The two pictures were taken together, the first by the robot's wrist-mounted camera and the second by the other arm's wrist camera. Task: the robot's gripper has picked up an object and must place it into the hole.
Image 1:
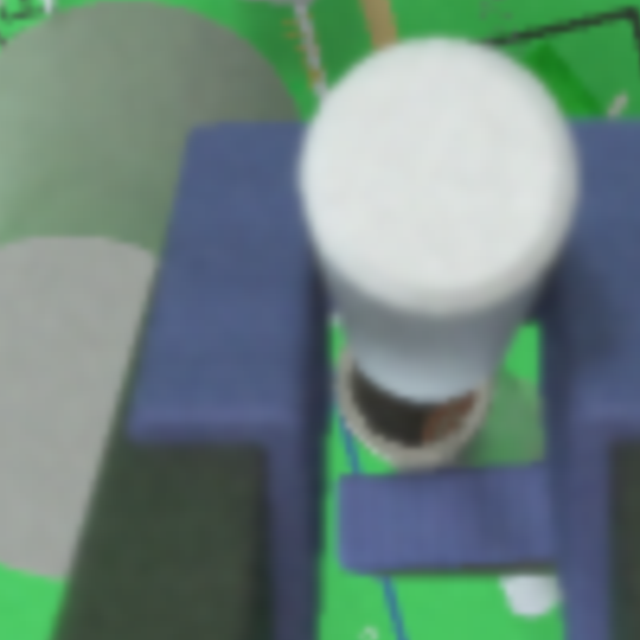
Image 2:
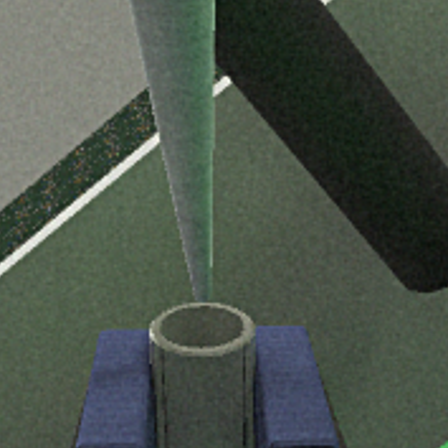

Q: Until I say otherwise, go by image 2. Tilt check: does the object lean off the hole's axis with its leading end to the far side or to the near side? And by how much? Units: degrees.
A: Far side, 7.8 degrees
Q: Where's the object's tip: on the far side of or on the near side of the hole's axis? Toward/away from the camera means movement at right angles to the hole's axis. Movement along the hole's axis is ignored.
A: Near side
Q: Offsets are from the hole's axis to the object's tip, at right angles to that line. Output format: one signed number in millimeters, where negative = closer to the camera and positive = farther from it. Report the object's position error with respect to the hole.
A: -1.6
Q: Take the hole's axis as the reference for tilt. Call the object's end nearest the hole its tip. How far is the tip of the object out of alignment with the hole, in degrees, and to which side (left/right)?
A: 3.4 degrees, right
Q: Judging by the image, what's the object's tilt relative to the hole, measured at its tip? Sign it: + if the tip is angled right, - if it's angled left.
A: 3.4°
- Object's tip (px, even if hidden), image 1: (423, 366)
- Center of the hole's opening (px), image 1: (414, 378)
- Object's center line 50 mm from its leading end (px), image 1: (428, 305)
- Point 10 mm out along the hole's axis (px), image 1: (398, 363)
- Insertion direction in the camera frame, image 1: [0.18, 0.39, 0.90]
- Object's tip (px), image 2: (203, 297)
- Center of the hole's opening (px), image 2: (201, 326)
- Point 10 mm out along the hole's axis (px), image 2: (199, 260)
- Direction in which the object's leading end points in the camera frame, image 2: [0.11, 0.89, 0.43]
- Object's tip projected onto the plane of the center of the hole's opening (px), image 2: (204, 331)
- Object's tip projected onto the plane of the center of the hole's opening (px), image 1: (431, 373)
